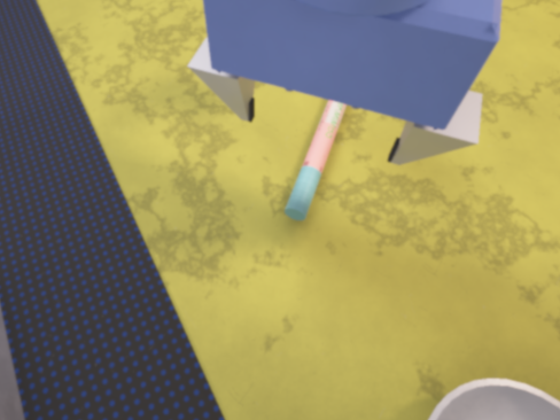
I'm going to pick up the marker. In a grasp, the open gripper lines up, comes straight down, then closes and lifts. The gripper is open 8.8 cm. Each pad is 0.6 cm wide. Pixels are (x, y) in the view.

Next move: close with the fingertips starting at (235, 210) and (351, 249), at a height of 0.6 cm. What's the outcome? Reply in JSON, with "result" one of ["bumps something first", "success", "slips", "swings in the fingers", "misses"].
{"result": "misses"}
